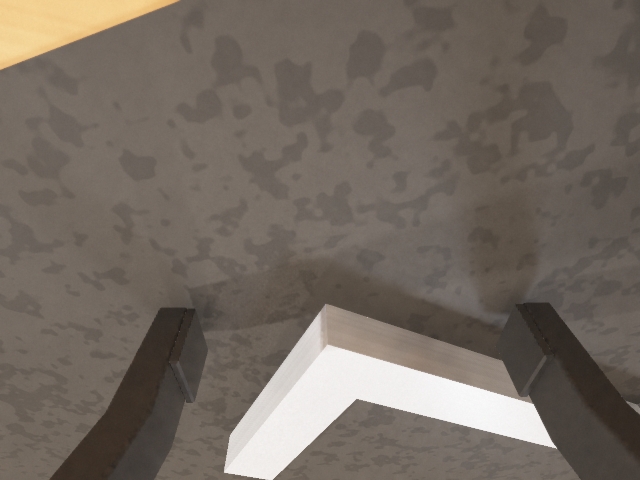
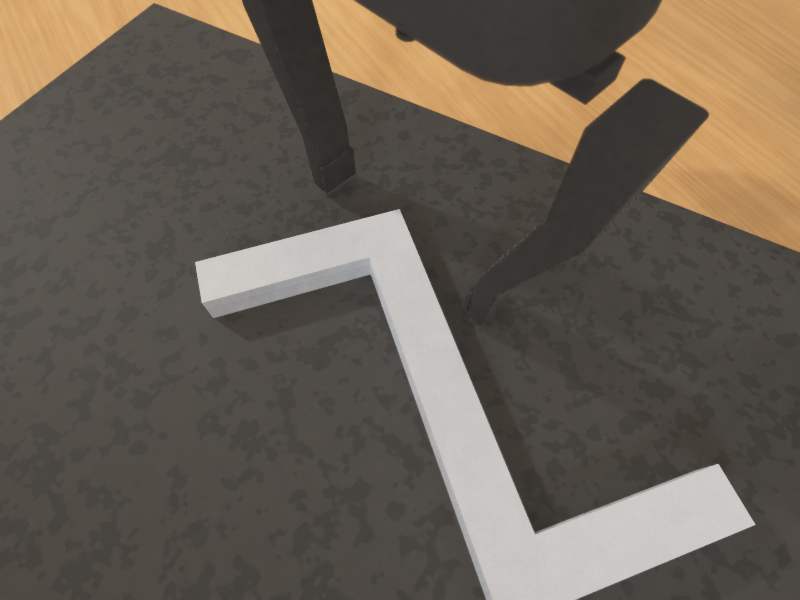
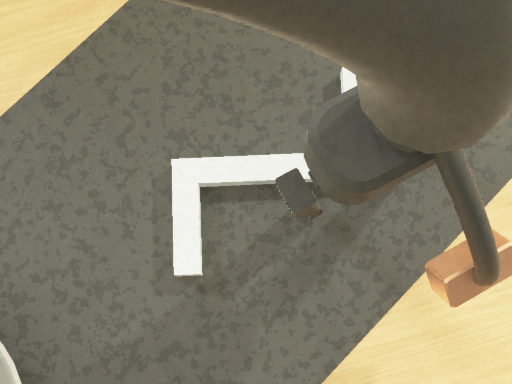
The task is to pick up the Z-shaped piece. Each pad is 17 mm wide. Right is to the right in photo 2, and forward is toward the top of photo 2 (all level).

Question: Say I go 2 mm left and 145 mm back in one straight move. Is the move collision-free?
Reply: No.
